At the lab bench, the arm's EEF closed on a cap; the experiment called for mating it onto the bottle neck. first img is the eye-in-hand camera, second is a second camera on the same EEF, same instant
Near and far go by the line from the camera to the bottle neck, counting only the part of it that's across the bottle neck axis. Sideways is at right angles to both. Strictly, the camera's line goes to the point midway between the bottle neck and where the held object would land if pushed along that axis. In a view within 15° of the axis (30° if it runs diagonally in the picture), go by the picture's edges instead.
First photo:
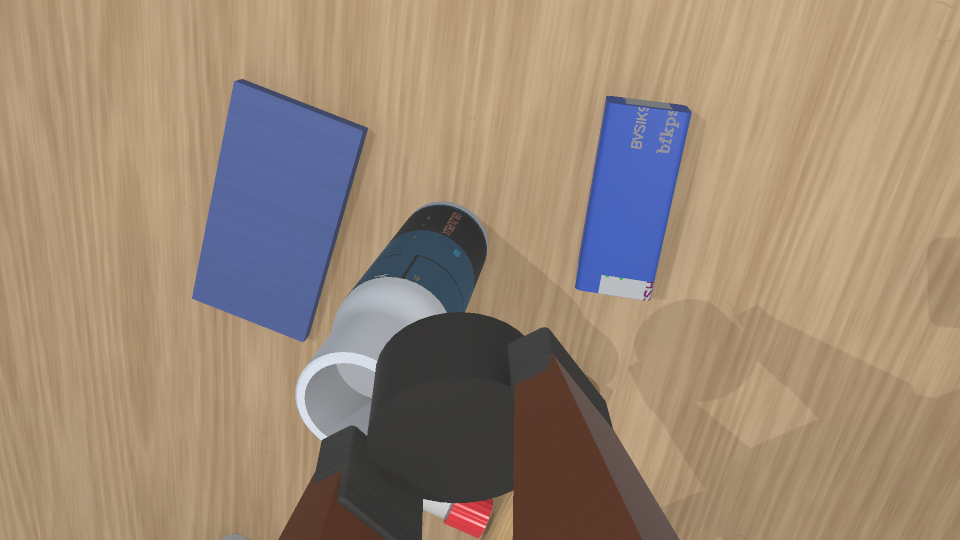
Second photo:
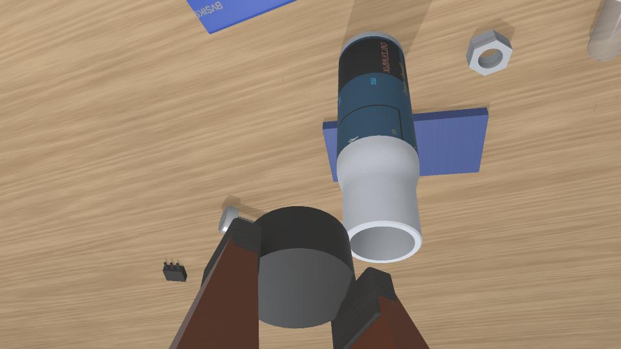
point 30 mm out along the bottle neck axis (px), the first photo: [294, 506]
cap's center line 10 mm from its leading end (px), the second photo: [297, 273]
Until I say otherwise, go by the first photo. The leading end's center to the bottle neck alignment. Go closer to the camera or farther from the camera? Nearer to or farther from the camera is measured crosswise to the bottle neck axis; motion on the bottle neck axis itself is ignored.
farther
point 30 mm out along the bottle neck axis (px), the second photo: [387, 339]
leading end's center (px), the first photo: [458, 376]
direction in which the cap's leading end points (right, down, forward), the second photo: [-0.03, -0.56, 0.83]
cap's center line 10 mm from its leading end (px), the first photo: [459, 417]
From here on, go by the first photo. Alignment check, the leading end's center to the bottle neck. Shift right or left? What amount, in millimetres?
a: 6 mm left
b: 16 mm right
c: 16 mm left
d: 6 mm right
c
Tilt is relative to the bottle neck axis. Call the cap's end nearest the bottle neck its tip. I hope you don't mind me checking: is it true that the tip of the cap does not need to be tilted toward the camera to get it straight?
Yes
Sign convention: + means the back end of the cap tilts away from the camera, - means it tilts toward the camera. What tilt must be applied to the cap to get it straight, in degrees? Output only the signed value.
-7
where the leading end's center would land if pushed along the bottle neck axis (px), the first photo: [468, 347]
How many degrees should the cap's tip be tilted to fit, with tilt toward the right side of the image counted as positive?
15°
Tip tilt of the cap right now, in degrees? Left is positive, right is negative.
+15°
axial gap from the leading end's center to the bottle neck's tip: 11 mm
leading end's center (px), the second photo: [296, 246]
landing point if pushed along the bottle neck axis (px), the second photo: [299, 216]
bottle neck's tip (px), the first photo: [351, 406]
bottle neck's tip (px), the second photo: [381, 244]
